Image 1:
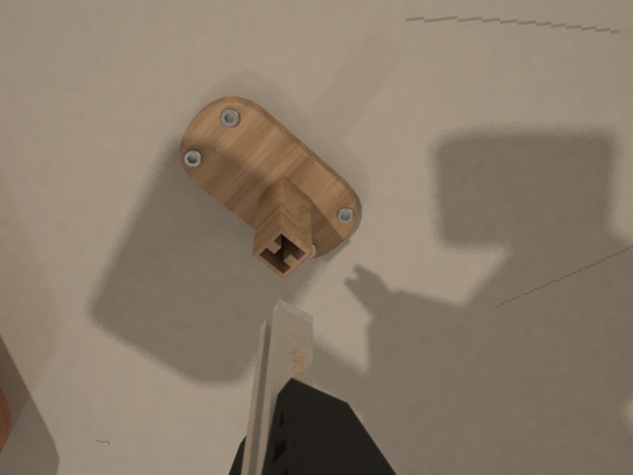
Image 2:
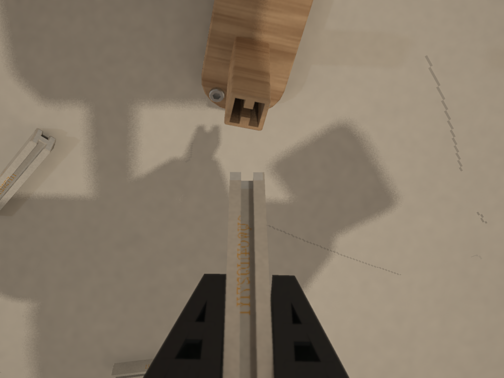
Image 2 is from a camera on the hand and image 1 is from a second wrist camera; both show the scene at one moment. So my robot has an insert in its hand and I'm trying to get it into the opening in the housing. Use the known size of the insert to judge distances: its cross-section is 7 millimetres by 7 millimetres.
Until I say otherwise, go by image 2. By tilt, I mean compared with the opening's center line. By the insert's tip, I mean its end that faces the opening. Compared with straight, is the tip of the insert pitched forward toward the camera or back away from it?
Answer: The tip is pitched back away from the camera.
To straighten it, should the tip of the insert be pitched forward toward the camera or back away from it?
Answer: The tip should be pitched forward toward the camera.
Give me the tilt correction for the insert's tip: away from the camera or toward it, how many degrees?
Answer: Toward the camera, 3°
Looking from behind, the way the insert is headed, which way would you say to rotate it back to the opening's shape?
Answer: Clockwise.
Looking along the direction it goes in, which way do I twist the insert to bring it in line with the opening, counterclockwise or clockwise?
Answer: Twist it 12° clockwise.
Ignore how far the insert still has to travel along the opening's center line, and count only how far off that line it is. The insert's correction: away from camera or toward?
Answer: Toward the camera.
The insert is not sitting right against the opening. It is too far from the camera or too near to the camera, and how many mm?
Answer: Too far from the camera, by 1 mm.
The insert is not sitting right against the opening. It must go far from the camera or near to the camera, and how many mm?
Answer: Near to the camera, by 1 mm.
